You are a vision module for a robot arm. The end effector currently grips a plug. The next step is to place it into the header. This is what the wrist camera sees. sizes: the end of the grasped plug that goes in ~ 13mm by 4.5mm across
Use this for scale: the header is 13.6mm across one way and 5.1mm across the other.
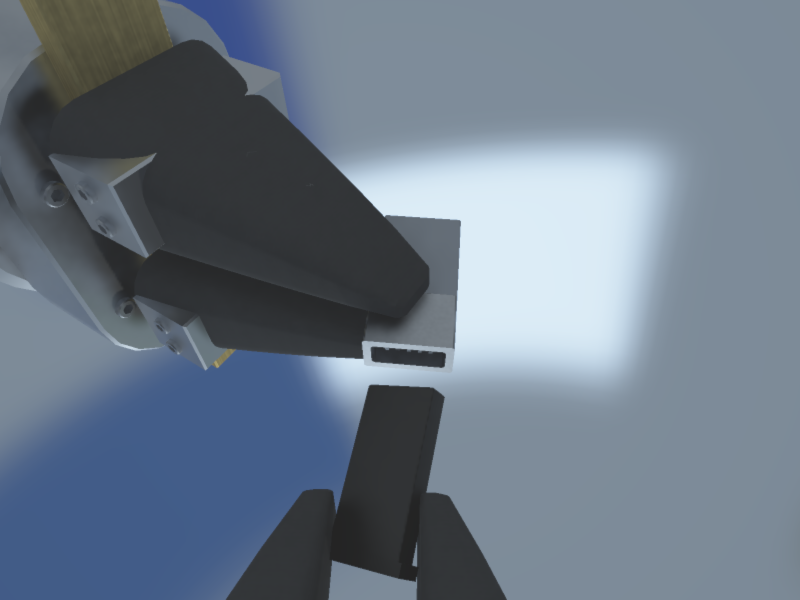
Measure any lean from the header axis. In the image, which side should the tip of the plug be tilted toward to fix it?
Left
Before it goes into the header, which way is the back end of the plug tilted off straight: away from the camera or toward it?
The back end is tilted 15° away from the camera.
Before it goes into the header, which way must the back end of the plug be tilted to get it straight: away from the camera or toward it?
The back end must be tilted 15° toward the camera.
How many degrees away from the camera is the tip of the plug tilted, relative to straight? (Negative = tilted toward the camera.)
-15°
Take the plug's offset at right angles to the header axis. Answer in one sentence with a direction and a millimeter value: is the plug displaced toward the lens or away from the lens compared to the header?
It is displaced 2 mm toward the lens.
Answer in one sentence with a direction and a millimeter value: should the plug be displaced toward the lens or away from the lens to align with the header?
It should be displaced 2 mm away from the lens.
